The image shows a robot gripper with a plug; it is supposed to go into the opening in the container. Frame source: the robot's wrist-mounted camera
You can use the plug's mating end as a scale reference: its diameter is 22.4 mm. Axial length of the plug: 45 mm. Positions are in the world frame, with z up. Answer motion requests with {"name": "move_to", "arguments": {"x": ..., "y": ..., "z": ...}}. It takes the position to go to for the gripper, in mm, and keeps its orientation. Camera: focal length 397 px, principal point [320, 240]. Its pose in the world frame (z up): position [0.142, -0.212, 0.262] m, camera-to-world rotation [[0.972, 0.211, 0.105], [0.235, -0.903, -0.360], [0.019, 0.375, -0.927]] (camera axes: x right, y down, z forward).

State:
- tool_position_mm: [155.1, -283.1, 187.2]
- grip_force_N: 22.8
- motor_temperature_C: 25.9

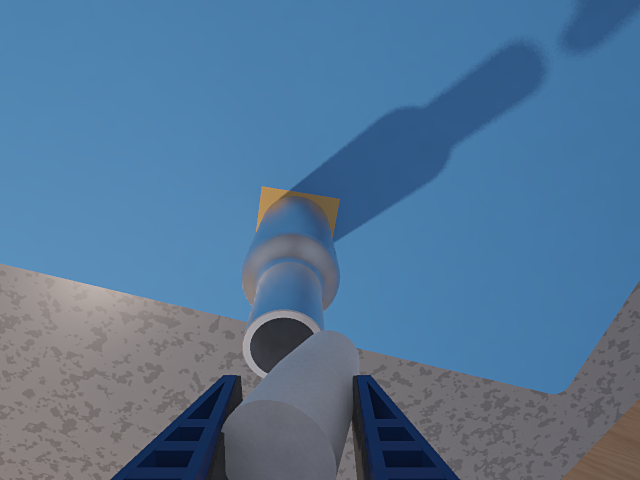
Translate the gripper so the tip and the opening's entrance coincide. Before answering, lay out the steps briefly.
Now at [155.1, -283.1, 187.2]
Move by [-13.0, -9.7, -13.6]
x: 155.1 - 13.0 = 142.1
y: -283.1 - 9.7 = -292.8
z: 187.2 - 13.6 = 173.6
=> {"name": "move_to", "arguments": {"x": 142.1, "y": -292.8, "z": 173.6}}
